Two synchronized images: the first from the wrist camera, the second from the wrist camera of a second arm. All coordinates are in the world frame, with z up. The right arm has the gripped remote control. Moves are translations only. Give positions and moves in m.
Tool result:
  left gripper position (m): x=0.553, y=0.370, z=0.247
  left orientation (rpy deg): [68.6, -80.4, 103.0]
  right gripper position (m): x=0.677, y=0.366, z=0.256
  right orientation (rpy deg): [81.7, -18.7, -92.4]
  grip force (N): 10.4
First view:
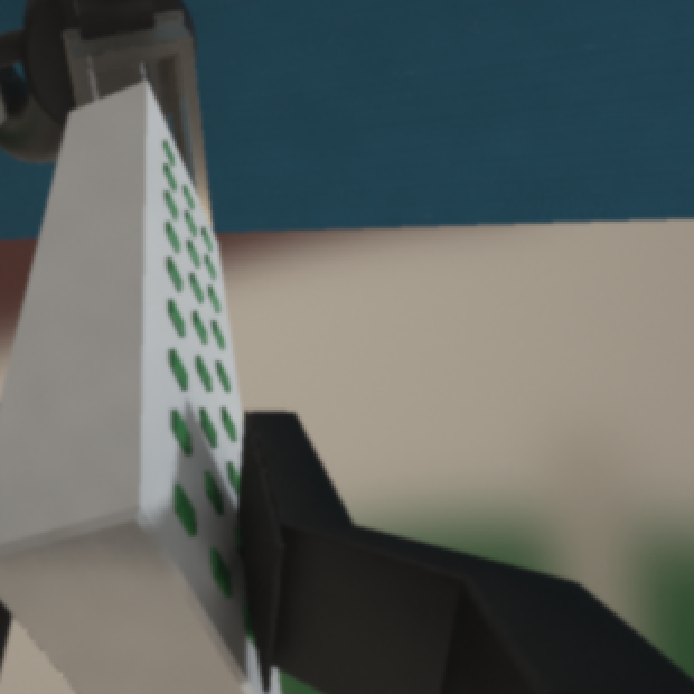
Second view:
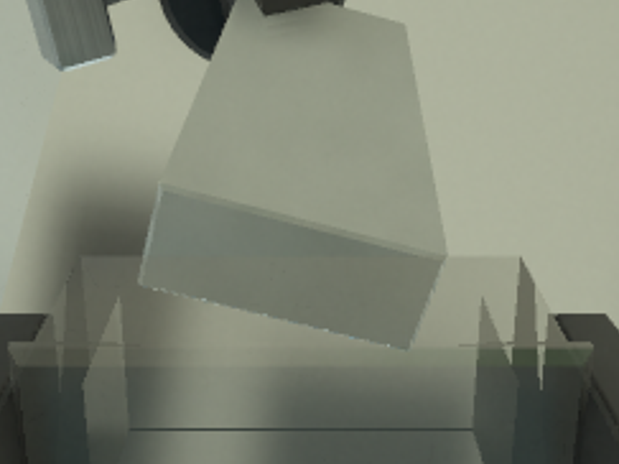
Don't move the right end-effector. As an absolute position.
x=0.677, y=0.366, z=0.256
